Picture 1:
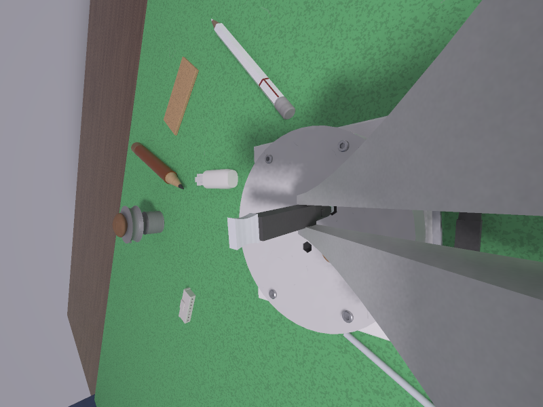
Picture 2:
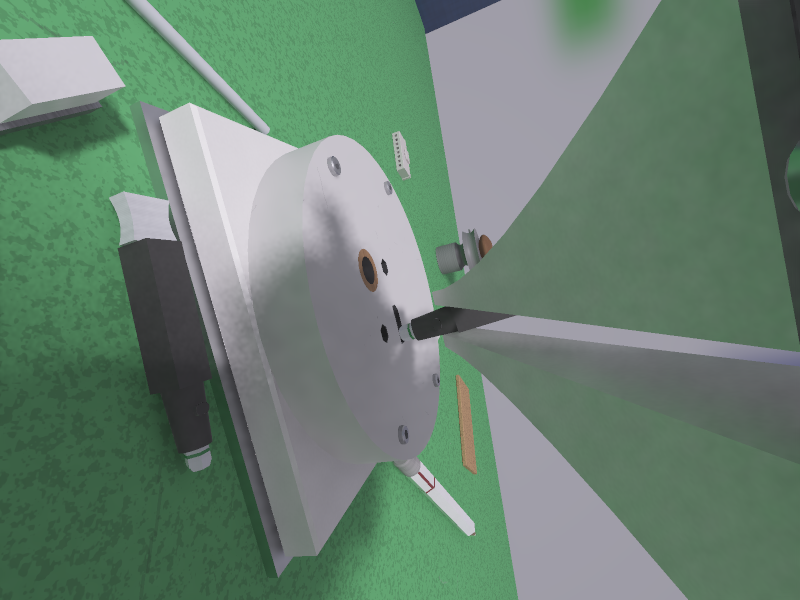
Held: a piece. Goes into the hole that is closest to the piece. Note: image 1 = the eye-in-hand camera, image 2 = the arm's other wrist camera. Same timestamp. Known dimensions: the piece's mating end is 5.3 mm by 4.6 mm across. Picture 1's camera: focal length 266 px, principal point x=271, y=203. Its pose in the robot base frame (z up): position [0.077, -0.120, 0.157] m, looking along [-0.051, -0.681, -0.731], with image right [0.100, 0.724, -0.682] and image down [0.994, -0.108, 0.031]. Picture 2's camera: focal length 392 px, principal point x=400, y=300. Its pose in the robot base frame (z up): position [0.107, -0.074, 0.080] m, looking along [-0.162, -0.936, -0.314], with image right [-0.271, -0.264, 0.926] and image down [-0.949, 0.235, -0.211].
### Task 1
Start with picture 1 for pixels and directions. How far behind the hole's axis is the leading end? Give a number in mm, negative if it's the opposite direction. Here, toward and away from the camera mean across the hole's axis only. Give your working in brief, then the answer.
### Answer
Picture 1: leading end at x=330, y=208, hole at x=331, y=209
Picture 2: leading end at x=401, y=334, hole at x=384, y=333
Let g be the gap along the axis, d the offset away from picture 1's camera, and s the offset downward in picture 1
s ≈ -0.5 mm
In picture 1 it looks 0.4 mm out along the axis: 0.51 g + 0.86 d = 0.4
In picture 2 it looks 5.2 mm out along the axis: 0.93 g + 0.36 d - 0.09 s = 5.2
Solving: g = 7.0 mm, d = -3.7 mm
So: -3.7

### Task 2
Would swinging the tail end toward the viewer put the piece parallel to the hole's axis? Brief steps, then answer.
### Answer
Leading end at x=330, y=208
50 mm back along its center line: x=256, y=227
If it were straight, that would be at x=259, y=214
The difference has a component of 5.1 px away from the viewer
At about 1.88 px/mm, that's 5.1 / 1.88 = 2.7 mm
Its tail end leans asin(2.7 / 50) = 3° that way, so its leading end points toward the viewer
So: yes

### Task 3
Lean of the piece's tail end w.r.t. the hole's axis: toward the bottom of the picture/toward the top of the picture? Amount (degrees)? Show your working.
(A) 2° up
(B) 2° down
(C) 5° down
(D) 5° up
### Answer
Leading end at x=330, y=208
50 mm back along its center line: x=256, y=227
If it were straight, that would be at x=259, y=214
The difference has a component of 12.8 px toward the bottom of the picture
At about 2.71 px/mm, that's 12.8 / 2.71 = 4.7 mm
Its tail end leans asin(4.7 / 50) = 5° that way, so its leading end points toward the top of the picture
So: C

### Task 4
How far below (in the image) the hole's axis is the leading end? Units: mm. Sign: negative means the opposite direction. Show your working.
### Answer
Leading end at x=330, y=208, hole at x=331, y=209
Gap along the axis ≈ 6.9 mm
Pushed straight in, it lands at x=337, y=207
Its miss has a component of 1.0 px toward the top of the picture
Scale that way ≈ 1.9 px/mm
Offset = 1.0 / 1.9 = 0.5 mm
So: -0.5
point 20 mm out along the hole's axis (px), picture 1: x=310, y=211
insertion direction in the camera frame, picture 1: [0.68, -0.03, 0.73]
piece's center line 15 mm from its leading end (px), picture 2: x=445, y=320
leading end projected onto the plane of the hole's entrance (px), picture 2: x=381, y=338

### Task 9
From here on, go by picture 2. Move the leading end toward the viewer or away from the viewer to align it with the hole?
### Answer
away

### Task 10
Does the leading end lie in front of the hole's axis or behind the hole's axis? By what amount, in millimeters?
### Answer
3.3 mm in front
